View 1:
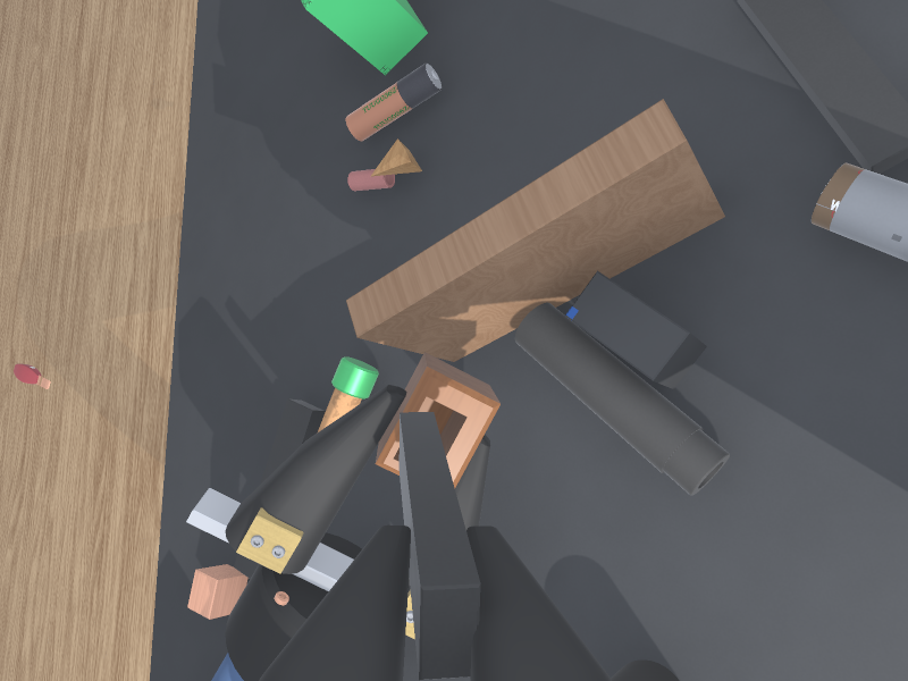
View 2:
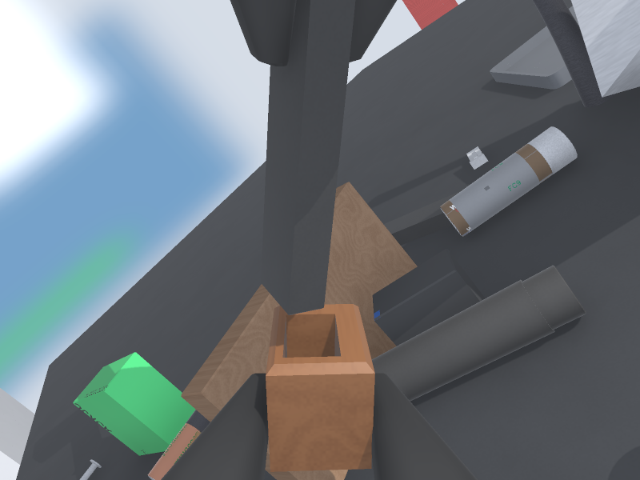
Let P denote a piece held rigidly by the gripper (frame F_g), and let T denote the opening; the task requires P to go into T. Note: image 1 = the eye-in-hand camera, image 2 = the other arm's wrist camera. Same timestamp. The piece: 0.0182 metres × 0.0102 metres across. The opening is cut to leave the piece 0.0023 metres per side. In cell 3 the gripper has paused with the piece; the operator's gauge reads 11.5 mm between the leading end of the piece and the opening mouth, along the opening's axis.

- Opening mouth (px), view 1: (430, 437)
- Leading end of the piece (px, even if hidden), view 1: (416, 440)
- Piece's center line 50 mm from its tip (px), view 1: (430, 522)
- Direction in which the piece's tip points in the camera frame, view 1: [-0.12, -0.22, 0.97]
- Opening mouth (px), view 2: (311, 333)
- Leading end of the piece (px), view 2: (291, 296)
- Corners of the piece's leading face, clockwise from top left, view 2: (262, 284), (292, 279), (321, 308), (289, 315)
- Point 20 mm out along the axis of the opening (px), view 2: (310, 267)
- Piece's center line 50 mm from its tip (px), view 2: (304, 105)
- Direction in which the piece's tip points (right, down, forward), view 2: [-0.09, 0.93, 0.37]
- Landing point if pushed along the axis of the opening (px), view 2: (292, 333)
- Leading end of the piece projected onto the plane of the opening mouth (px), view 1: (415, 430)
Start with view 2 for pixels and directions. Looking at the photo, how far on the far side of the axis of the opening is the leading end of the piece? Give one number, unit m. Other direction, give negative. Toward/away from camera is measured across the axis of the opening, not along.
0.000
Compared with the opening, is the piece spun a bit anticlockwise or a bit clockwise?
anticlockwise
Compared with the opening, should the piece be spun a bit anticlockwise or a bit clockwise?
clockwise
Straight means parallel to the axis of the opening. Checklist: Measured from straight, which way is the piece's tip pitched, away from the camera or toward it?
The tip is pitched 3° away from the camera.
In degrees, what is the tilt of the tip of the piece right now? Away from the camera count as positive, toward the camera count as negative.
+3°
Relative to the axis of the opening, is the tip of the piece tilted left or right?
Left
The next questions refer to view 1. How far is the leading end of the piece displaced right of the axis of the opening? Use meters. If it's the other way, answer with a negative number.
-0.004
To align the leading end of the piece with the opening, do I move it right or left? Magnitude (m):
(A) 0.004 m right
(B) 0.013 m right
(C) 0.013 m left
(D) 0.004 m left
A
